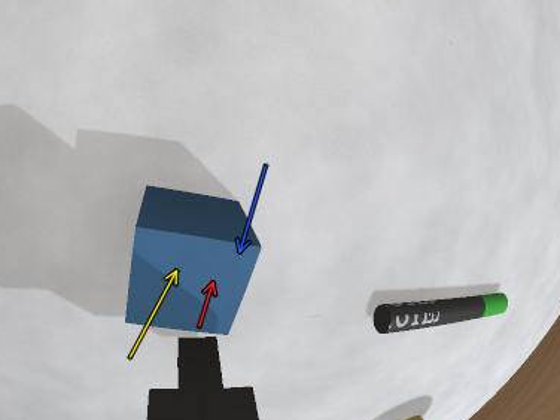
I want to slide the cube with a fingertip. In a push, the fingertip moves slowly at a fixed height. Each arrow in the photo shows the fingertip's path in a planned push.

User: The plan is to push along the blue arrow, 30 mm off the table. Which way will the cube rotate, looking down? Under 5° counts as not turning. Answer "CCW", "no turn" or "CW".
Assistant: CW
